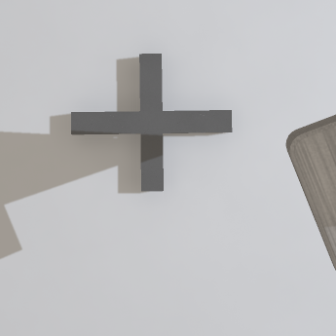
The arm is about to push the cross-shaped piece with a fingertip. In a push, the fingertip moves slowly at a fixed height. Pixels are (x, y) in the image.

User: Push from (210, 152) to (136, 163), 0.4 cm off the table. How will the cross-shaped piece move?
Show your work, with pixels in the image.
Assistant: In the image, it goes mostly left.
The center of mass is at (151, 122).
The push's line passes below the center of mass.
Pushing left, below the center of mass, turns it clockwise.
Answer: It slides, and turns clockwise by about 25° (seen from above).
